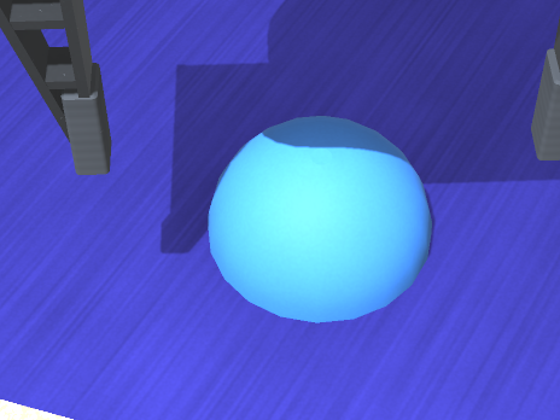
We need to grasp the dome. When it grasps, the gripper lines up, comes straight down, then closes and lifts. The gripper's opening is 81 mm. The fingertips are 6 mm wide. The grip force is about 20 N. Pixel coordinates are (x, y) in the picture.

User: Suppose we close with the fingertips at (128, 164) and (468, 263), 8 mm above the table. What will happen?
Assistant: It's held firmly, and lifts cleanly.
